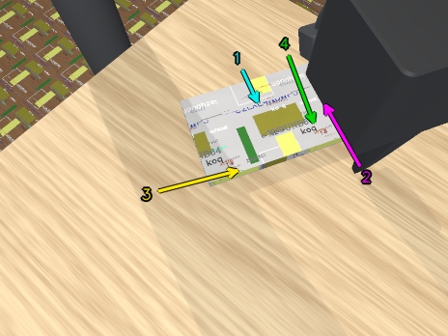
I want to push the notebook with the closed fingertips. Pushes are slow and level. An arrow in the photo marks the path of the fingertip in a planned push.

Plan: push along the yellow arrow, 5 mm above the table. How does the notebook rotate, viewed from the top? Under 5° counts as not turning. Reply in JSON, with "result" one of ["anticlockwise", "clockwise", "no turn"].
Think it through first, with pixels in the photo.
The push goes from [159, 191] to [236, 170].
In the photo, it goes mostly right.
The center of mass is at [263, 120].
The push's line passes below the center of mass.
Pushing right, below the center of mass, turns it counterclockwise.
Answer: {"result": "anticlockwise"}
